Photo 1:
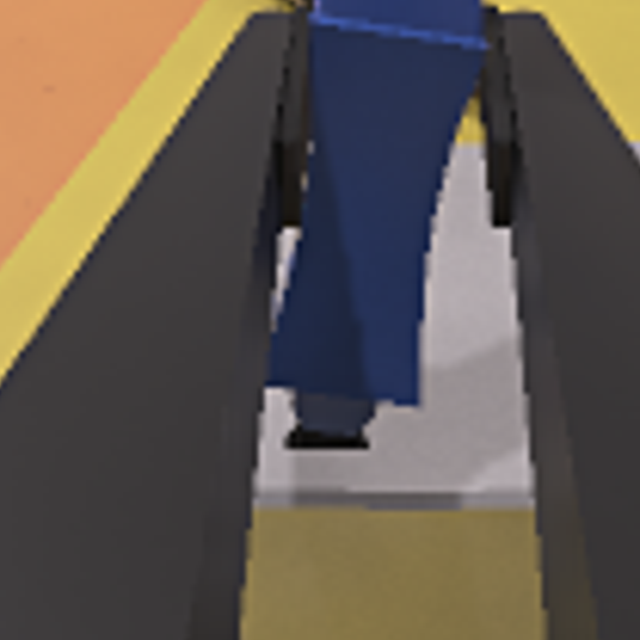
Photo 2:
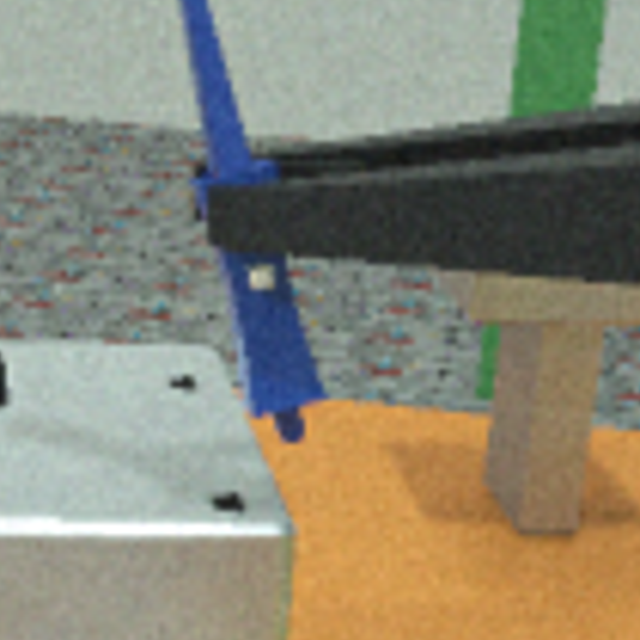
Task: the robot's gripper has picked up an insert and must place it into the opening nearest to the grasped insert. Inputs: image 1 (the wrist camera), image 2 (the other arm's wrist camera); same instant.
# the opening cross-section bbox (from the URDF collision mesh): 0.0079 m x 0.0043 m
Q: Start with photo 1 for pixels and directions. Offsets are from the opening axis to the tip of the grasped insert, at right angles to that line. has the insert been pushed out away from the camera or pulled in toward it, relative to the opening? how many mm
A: pulled in toward the camera, 8.3 mm
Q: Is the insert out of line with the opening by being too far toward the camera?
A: Yes
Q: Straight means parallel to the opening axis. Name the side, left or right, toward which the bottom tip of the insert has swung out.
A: left
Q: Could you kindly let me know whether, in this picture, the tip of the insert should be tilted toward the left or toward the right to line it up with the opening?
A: The tip should be tilted toward the right.
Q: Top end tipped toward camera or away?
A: away
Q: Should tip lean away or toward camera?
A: away
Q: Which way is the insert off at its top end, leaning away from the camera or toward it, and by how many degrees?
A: Away from the camera, 16°
